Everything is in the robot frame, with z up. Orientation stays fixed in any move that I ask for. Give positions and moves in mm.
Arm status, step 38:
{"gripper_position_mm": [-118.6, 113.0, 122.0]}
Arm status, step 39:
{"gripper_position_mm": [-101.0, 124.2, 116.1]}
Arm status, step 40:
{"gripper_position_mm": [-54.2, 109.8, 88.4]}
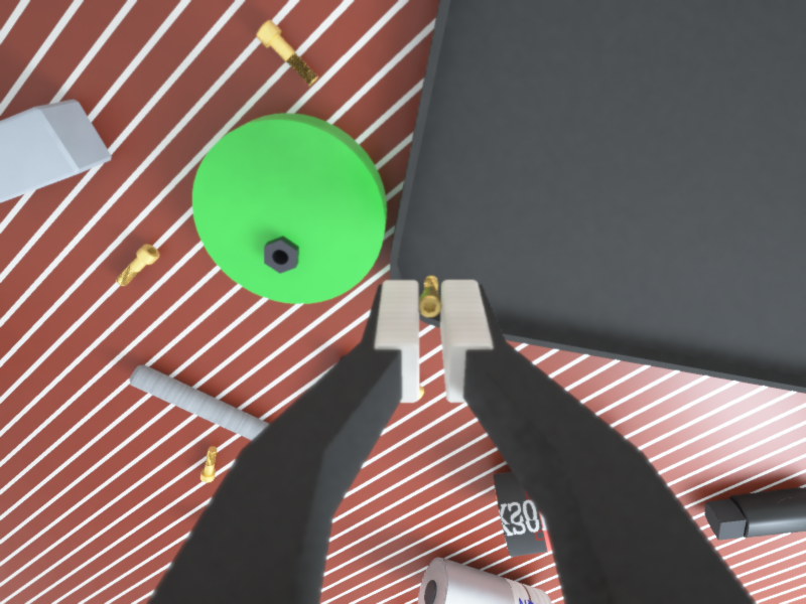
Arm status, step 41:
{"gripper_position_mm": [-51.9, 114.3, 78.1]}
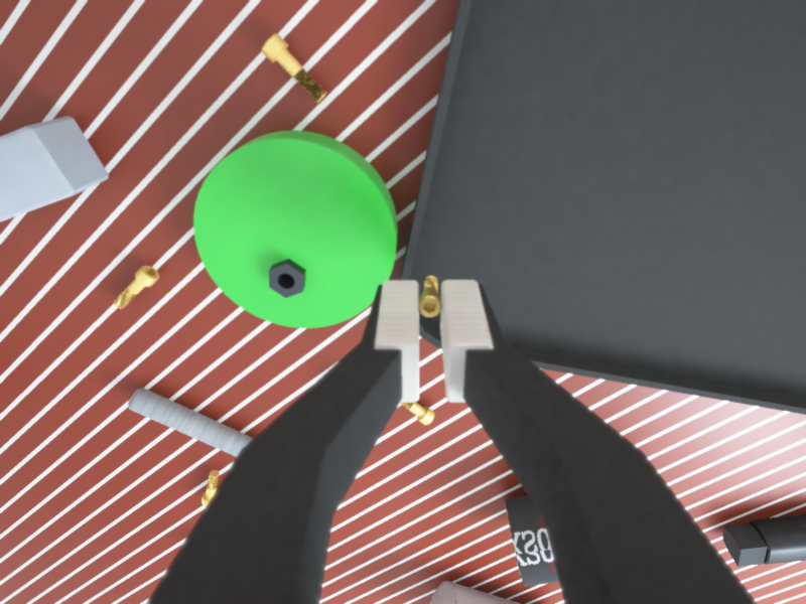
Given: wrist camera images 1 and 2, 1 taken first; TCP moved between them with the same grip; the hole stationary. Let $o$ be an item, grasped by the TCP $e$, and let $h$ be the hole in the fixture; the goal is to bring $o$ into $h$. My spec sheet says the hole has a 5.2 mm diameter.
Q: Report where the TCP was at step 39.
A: [-101.0, 124.2, 116.1]

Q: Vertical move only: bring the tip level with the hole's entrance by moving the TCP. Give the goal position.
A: [-51.9, 114.3, 77.8]
